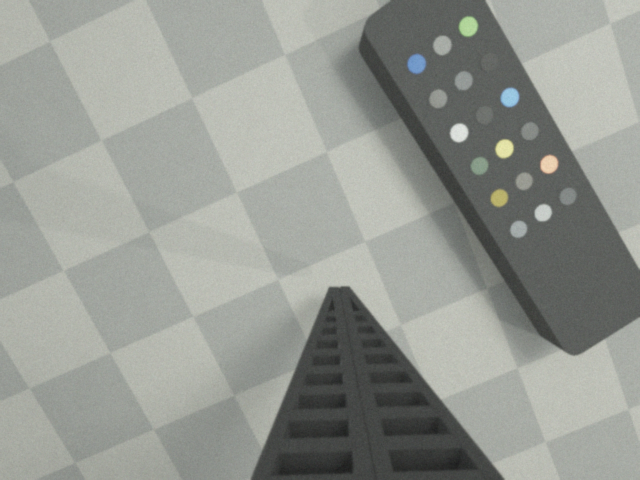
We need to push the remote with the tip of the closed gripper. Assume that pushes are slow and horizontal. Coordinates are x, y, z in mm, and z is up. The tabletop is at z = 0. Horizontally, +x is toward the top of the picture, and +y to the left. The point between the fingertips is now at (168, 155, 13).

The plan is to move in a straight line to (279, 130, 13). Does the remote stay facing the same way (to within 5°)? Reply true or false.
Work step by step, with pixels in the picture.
The push goes from (339, 291) to (402, 25).
In the picture, it goes mostly up.
The center of mass is at (506, 174). Projected to the push's height, it's at (511, 173).
The push's line passes left of the center of mass.
Pushing up, left of the center of mass, turns it clockwise.
Answer: false

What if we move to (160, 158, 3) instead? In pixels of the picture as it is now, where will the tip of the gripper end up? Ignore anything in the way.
(330, 302)
